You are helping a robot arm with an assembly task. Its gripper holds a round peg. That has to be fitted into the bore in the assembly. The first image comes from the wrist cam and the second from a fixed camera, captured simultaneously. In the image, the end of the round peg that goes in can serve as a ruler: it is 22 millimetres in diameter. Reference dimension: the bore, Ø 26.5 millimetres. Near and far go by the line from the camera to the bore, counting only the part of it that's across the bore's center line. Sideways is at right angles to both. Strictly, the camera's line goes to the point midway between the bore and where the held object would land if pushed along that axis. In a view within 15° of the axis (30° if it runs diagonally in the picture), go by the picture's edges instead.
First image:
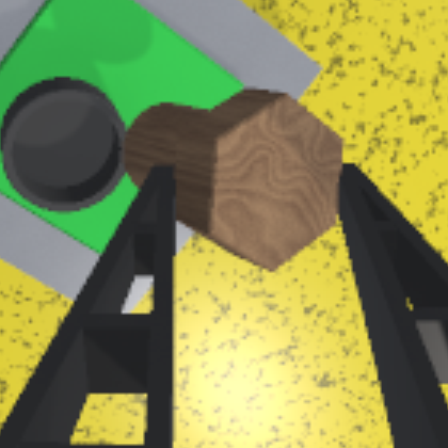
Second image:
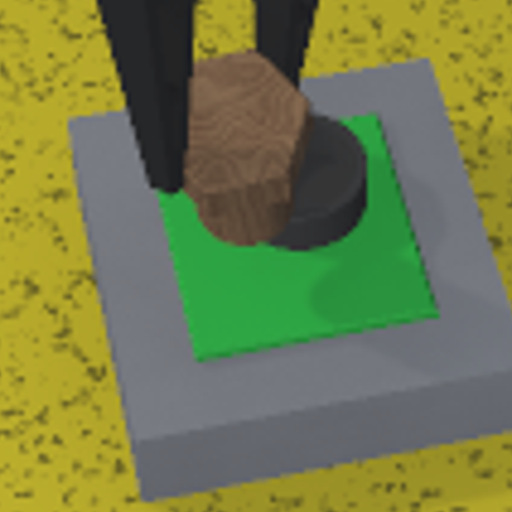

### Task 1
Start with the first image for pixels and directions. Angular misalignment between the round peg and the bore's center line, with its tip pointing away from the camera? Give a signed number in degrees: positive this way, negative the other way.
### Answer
3
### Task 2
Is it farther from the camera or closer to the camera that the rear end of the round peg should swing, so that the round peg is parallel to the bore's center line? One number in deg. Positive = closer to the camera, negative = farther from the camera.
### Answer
-3
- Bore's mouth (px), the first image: (66,153)
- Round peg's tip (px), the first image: (165,149)
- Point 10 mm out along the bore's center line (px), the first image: (71,167)
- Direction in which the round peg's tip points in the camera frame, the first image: [-0.49, -0.10, 0.87]
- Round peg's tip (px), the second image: (245,199)
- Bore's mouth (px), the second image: (299,163)
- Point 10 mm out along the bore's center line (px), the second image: (298,135)
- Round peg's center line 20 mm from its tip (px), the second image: (239,165)
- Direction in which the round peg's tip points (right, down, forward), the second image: [0.01, 0.37, 0.93]
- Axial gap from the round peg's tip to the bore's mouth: 10.8 mm
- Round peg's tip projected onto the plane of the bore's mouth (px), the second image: (246,229)
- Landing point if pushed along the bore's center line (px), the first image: (155,135)
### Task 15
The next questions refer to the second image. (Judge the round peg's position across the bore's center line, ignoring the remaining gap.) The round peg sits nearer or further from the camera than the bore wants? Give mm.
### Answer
Nearer, 18.4 mm.
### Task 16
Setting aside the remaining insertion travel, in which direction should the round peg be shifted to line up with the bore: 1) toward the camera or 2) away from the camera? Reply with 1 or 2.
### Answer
2
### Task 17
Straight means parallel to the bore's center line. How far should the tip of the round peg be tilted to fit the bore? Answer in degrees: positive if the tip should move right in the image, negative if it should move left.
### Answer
-3°
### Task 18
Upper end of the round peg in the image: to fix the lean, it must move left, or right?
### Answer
right
